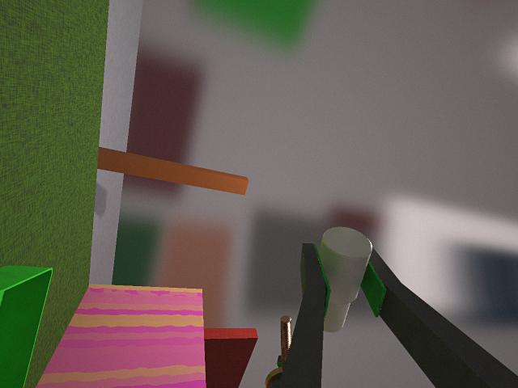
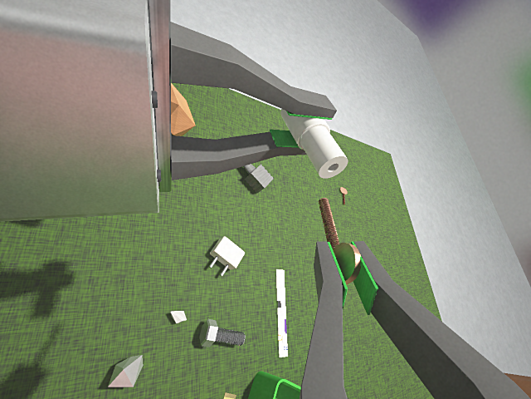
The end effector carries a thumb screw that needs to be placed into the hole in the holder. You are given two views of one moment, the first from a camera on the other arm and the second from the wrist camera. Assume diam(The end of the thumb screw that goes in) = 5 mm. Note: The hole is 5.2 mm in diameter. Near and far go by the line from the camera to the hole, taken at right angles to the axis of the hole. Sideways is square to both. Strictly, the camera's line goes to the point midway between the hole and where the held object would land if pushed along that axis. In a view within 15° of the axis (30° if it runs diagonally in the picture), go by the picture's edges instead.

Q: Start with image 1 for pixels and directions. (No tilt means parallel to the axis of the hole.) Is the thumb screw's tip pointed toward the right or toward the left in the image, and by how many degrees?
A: Toward the left, 9°
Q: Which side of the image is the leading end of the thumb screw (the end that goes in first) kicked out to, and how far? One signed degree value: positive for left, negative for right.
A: 9°
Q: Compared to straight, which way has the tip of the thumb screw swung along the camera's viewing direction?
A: Away from the camera
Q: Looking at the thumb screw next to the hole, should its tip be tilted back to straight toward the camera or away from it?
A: Its tip should be tilted back toward the camera.
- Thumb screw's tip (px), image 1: (285, 318)
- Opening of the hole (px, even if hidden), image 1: (327, 317)
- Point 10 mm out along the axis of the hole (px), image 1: (324, 330)
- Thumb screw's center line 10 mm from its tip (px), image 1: (285, 337)
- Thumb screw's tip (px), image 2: (323, 200)
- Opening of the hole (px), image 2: (333, 167)
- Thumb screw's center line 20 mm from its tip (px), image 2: (331, 235)
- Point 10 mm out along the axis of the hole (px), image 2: (344, 184)
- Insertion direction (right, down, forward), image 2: [-0.31, -0.78, 0.54]
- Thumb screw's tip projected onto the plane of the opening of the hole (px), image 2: (319, 193)
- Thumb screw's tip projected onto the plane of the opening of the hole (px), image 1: (286, 312)
